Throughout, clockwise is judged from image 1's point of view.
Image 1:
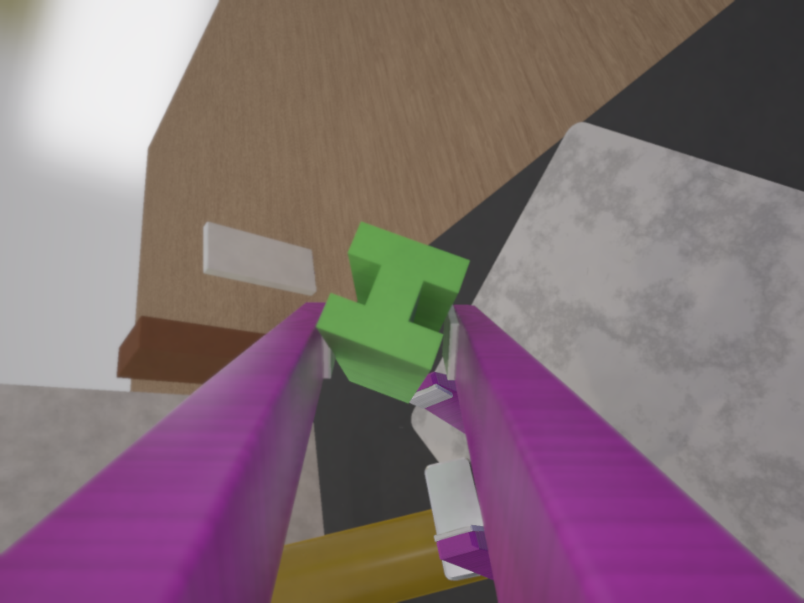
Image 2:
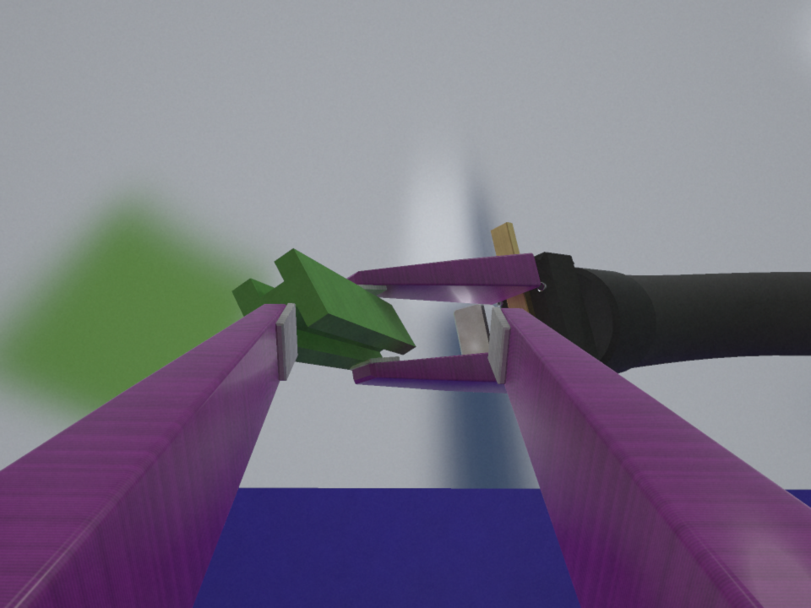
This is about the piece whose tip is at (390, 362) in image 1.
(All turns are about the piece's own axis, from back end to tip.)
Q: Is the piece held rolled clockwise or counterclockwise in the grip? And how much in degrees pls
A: clockwise, 19.7 degrees
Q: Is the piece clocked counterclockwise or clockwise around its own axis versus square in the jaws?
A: clockwise
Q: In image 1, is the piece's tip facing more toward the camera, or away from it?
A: away
